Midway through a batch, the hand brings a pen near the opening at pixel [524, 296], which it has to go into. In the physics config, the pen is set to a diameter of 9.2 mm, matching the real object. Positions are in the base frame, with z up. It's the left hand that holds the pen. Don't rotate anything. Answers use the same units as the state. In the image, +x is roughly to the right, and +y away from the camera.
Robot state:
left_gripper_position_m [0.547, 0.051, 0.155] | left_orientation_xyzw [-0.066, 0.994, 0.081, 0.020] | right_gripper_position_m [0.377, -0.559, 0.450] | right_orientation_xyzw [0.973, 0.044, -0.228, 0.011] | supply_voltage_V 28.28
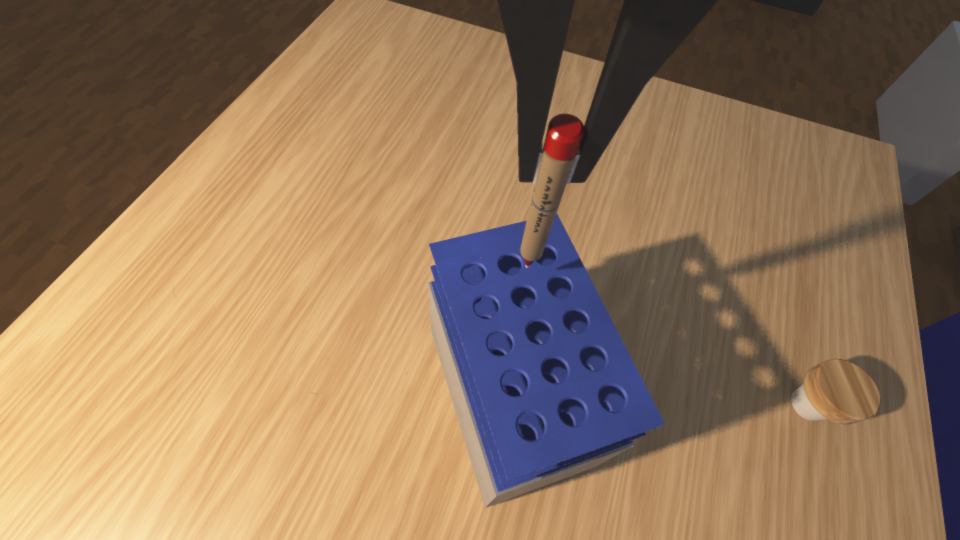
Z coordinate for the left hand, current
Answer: 0.155

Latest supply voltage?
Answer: 28.28 V

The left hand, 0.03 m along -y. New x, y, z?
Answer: [0.547, 0.021, 0.155]
